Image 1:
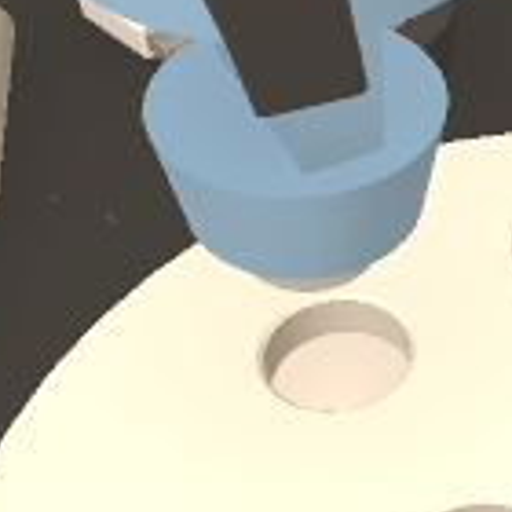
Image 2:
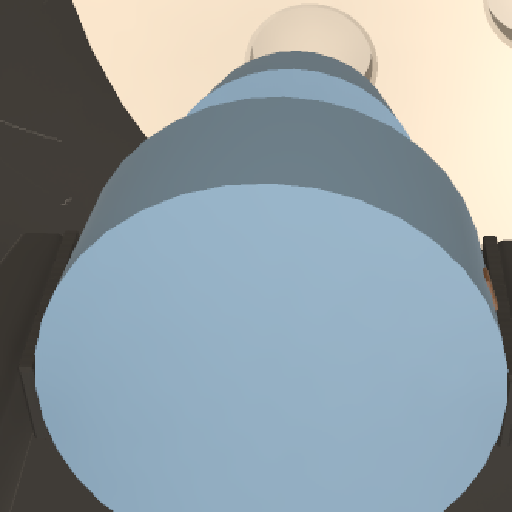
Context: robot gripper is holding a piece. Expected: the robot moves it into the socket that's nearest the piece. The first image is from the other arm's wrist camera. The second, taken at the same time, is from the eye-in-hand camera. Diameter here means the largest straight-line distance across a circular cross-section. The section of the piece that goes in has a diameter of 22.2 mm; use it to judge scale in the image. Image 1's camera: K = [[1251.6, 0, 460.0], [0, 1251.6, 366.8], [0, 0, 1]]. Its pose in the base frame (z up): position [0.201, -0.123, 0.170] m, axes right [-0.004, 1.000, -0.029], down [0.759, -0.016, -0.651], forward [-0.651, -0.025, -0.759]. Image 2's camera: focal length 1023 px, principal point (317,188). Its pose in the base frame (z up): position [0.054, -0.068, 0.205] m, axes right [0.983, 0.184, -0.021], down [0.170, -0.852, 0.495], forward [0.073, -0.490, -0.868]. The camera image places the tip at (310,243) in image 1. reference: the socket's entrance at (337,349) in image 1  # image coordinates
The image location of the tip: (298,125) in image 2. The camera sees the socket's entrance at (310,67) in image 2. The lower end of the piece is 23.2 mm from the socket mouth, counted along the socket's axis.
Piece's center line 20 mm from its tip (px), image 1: (300,139)
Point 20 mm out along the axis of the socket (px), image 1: (323,263)
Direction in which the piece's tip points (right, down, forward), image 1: [-0.02, 0.66, 0.75]
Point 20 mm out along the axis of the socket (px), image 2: (308,110)
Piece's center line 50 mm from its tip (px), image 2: (283,267)
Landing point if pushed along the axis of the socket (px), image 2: (303,74)
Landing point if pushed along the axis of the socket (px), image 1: (326,344)
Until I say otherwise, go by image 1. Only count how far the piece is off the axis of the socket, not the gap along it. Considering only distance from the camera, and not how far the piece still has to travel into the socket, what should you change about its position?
Move it closer to the camera
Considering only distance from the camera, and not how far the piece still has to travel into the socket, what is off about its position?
It is too far from the camera
